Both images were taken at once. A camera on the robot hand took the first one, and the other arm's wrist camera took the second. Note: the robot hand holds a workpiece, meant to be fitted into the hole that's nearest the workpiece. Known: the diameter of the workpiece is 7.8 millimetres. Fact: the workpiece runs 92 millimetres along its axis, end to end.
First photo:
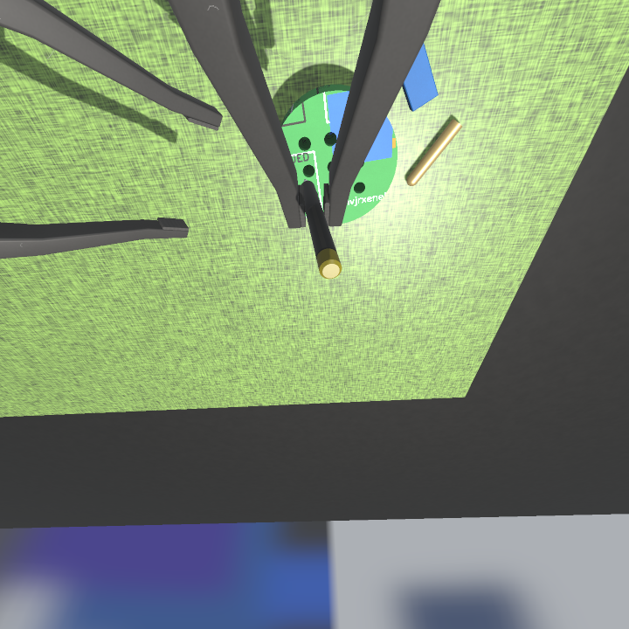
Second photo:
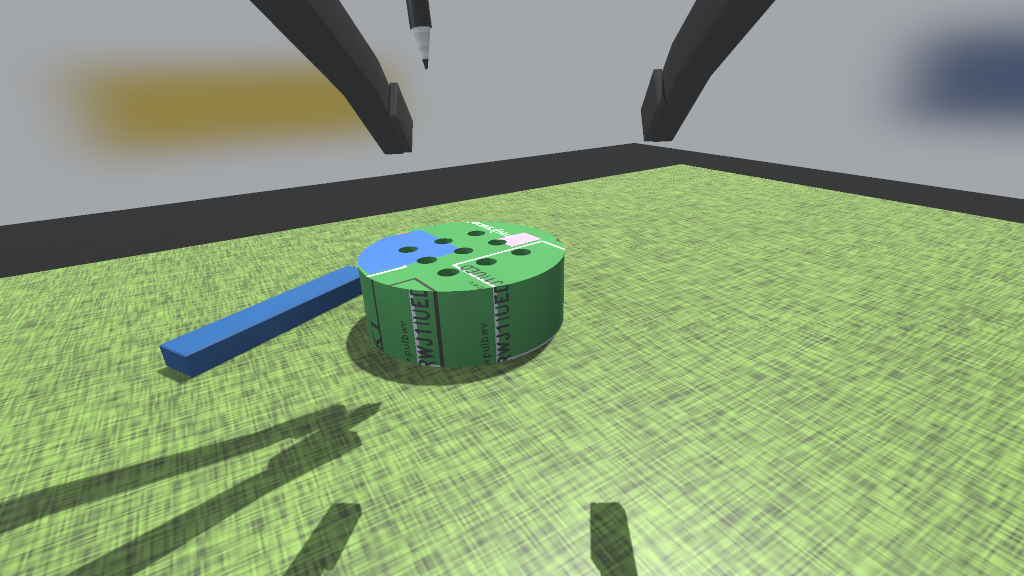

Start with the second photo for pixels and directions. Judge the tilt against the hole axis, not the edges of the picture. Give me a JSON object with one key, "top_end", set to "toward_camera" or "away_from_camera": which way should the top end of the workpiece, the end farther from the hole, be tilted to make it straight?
{"top_end": "toward_camera"}

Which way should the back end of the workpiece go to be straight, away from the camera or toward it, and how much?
Toward the camera, 5.2 degrees.

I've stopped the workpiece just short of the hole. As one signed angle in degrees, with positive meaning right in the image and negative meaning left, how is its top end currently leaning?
-2.7°
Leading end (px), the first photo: [305, 179]
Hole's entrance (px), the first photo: [304, 144]
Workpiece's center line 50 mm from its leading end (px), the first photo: [316, 218]
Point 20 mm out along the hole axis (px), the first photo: [304, 151]
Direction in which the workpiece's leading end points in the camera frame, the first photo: [-0.10, -0.67, 0.74]
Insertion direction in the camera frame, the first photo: [0.00, -0.68, 0.73]
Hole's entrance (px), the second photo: [448, 272]
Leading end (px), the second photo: [426, 69]
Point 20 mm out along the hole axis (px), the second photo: [444, 227]
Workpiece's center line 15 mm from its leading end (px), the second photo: [420, 23]
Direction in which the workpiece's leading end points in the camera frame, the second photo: [0.09, 0.94, 0.34]
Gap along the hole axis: 79.1 mm
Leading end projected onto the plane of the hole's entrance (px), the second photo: [445, 272]
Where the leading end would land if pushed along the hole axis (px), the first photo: [305, 142]

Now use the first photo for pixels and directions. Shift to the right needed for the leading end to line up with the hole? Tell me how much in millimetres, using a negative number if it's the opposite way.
-0.9
